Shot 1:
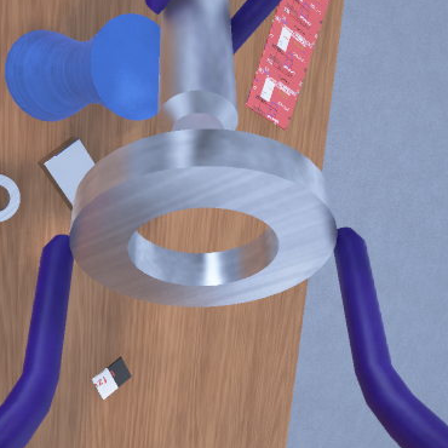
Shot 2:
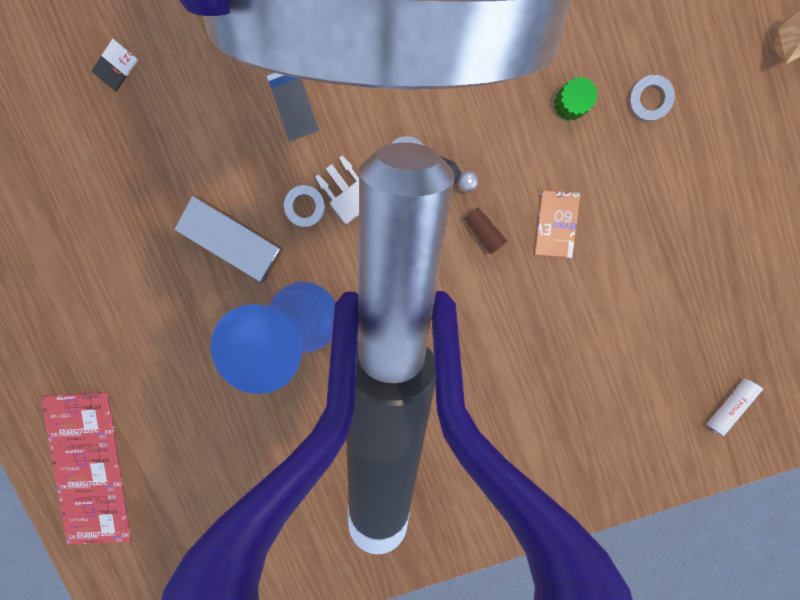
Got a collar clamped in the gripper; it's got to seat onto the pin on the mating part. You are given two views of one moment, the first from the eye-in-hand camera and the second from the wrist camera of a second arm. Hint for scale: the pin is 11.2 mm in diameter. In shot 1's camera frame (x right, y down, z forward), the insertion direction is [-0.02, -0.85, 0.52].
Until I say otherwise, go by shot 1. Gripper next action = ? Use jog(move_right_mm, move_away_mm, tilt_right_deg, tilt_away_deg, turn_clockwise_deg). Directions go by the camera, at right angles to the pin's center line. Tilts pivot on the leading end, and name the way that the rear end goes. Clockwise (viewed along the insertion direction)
jog(-0.3, -4.2, 0, 0, 0)
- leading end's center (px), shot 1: (202, 216)
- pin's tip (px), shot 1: (198, 132)
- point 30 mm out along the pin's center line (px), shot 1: (202, 338)
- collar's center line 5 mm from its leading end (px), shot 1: (203, 248)
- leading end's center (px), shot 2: (385, 34)
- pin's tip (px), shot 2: (408, 155)
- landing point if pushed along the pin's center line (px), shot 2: (381, 144)
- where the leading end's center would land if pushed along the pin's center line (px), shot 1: (200, 152)

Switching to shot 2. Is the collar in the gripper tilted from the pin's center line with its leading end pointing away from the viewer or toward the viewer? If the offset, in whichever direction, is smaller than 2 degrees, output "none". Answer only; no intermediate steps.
none
